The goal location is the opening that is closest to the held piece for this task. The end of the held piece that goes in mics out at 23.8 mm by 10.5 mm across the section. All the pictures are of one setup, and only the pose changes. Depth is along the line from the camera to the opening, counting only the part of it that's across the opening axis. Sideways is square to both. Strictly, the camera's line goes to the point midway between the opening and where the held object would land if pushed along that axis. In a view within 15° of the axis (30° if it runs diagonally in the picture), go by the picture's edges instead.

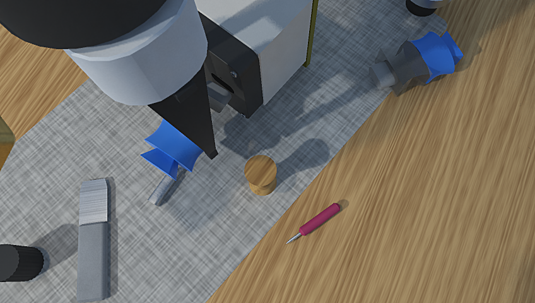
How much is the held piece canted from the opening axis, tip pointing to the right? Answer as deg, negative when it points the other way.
-6

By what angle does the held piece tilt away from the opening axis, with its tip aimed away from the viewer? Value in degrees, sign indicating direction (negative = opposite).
3

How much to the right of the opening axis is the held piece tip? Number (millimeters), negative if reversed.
1
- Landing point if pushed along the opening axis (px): (223, 85)
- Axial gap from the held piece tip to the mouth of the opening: 4 mm

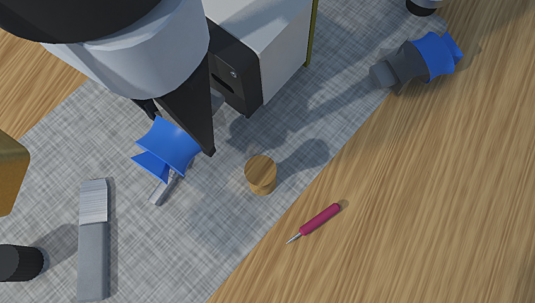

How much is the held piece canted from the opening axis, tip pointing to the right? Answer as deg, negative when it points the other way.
-5

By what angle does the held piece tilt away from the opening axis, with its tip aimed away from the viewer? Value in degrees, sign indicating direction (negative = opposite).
5

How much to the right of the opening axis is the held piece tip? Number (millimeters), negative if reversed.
-1
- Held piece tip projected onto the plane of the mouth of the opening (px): (222, 81)
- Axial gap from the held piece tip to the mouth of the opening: 10 mm

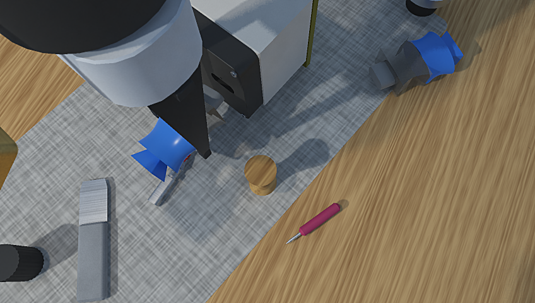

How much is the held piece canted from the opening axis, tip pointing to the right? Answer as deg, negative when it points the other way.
-3

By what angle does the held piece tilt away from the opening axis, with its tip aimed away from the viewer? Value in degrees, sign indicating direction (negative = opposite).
-2

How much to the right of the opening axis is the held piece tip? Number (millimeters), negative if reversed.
0
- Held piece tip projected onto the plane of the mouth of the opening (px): (221, 83)
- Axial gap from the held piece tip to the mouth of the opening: 9 mm

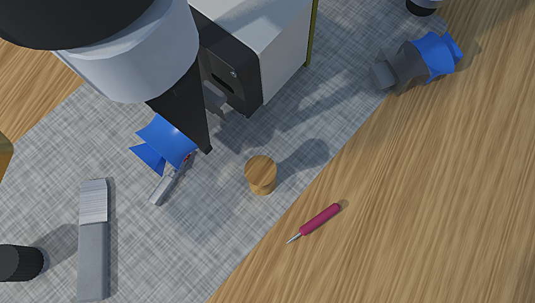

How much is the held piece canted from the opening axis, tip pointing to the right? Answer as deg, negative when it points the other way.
0

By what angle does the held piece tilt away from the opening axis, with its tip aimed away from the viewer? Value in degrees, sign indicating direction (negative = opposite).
0

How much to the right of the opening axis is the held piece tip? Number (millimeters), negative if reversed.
0
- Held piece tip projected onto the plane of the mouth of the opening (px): (222, 83)
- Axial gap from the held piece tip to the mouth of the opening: 7 mm

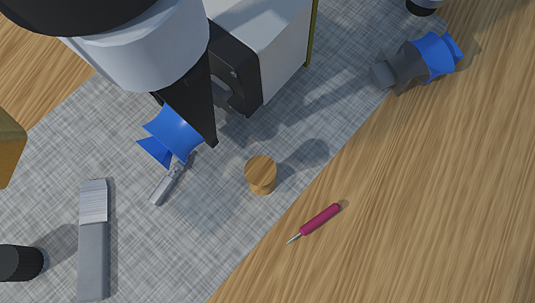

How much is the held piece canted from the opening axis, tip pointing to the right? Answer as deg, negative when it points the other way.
0

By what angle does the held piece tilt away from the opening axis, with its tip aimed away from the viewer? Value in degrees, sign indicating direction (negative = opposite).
0

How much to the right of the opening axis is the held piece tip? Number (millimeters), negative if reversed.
0
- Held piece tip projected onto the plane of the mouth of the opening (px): (222, 83)
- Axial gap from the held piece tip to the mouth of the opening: 0 mm

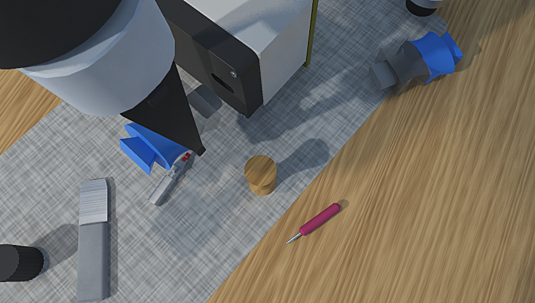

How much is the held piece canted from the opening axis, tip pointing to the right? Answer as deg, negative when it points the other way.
6

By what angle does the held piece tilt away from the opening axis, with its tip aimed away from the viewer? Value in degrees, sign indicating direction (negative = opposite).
15
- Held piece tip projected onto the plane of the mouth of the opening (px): (221, 84)
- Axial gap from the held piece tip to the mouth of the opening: 12 mm
